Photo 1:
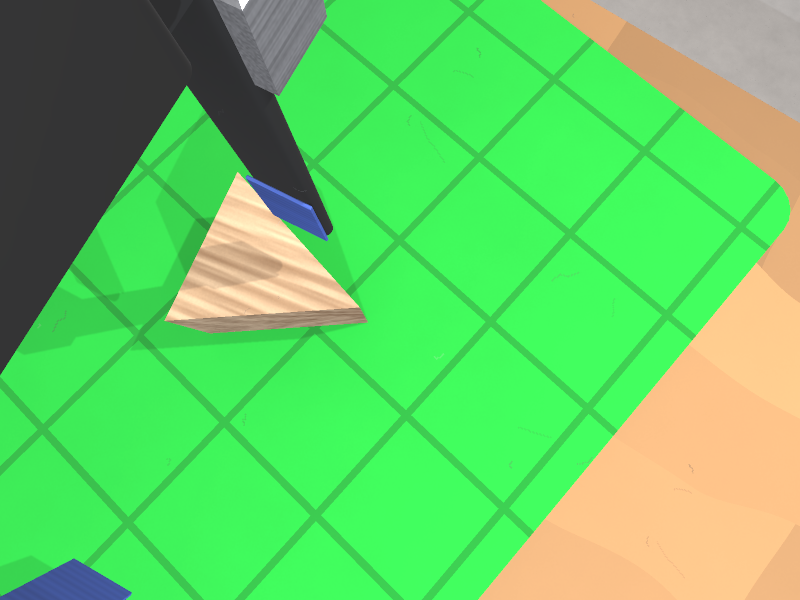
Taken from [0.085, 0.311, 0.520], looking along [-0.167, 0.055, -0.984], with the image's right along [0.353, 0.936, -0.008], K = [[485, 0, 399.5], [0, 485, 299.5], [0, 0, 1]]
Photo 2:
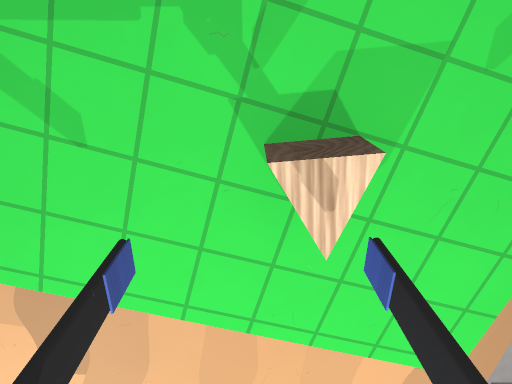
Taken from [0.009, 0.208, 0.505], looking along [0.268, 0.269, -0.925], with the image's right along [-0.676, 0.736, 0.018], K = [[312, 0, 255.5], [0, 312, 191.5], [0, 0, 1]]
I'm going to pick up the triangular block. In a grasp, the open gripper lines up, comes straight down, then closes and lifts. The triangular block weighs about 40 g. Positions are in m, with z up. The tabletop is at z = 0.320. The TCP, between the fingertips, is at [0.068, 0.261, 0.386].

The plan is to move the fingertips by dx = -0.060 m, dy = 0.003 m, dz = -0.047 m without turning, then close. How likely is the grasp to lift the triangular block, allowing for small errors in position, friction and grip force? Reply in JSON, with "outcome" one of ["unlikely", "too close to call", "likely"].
{"outcome": "too close to call"}
